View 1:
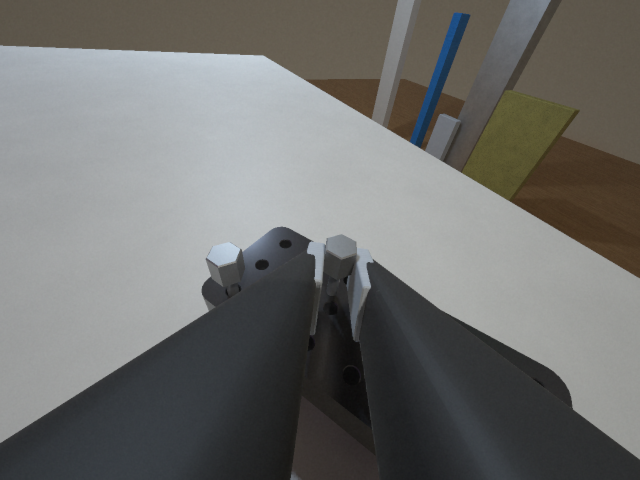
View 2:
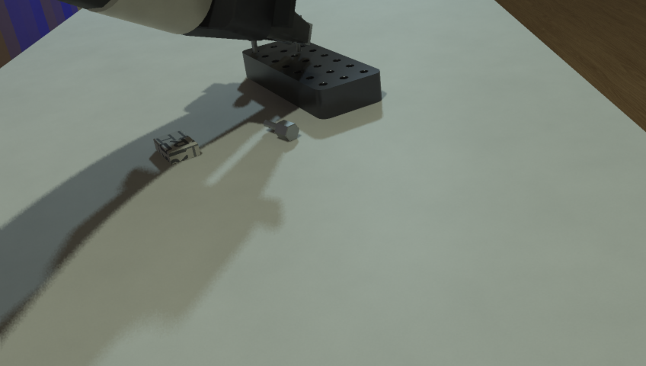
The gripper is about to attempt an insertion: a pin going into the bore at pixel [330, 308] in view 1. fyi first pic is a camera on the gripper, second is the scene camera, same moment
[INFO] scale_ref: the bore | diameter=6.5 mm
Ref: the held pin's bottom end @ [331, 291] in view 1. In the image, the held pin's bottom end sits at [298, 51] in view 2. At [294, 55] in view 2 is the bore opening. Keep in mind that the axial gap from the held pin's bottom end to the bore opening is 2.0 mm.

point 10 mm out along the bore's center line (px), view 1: [333, 296]
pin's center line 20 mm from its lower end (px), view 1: [337, 265]
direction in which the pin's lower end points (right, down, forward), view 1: [-0.10, 0.74, 0.66]
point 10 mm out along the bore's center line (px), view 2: [292, 44]
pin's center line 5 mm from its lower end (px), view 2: [297, 45]
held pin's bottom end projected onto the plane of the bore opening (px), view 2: [298, 53]
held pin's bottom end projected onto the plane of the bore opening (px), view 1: [331, 294]
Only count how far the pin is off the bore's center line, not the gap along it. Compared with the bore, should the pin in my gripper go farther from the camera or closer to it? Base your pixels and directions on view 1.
It should go closer to the camera.
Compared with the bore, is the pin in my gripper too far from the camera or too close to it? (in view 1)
It's too far from the camera.
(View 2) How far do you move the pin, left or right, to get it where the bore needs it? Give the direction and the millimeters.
4.2 mm left
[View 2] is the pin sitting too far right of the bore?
yes
